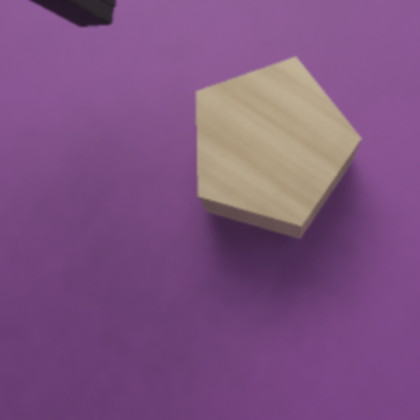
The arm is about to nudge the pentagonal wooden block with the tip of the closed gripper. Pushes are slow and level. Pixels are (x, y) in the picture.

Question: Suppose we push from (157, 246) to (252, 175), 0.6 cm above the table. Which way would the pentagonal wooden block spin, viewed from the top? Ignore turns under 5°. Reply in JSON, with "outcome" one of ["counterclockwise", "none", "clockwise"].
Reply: {"outcome": "none"}
